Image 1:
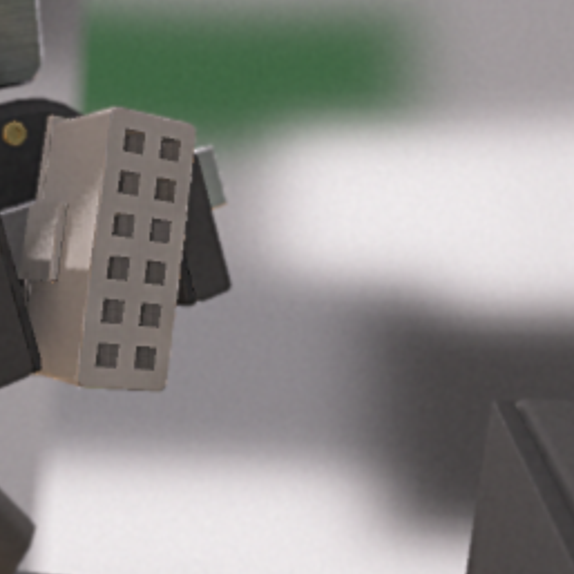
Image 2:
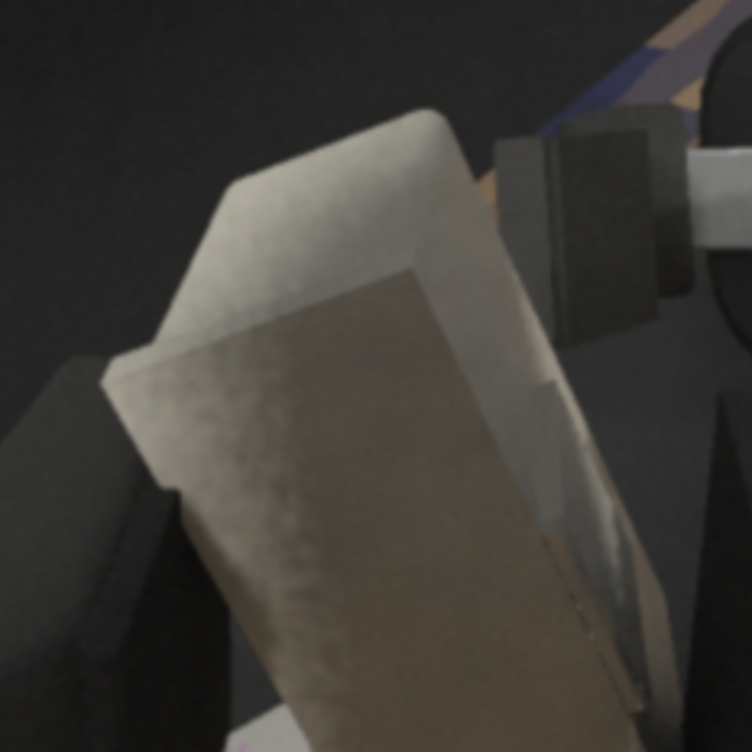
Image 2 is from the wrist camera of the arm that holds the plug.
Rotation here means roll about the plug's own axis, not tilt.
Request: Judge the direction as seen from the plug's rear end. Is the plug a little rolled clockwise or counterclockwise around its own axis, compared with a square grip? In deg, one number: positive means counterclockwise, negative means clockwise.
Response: 25.2
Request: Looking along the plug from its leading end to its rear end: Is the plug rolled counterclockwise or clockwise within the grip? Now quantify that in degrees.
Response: Clockwise, 25.2°
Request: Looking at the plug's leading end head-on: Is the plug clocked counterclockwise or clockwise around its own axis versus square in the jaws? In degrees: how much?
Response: Clockwise, 25.2°
